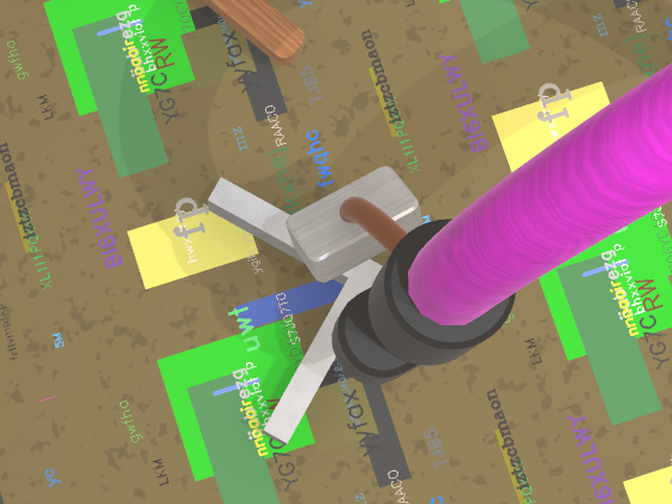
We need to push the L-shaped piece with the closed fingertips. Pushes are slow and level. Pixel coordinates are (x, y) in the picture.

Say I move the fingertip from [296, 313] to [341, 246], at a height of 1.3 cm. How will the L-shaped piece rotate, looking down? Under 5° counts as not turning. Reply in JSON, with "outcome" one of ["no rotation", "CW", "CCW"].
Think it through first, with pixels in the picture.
In the picture, it goes mostly up.
The center of mass is at [305, 297].
The push's line passes through the center of mass.
Pushing up, through the center of mass, slides it with almost no turn.
Answer: {"outcome": "no rotation"}
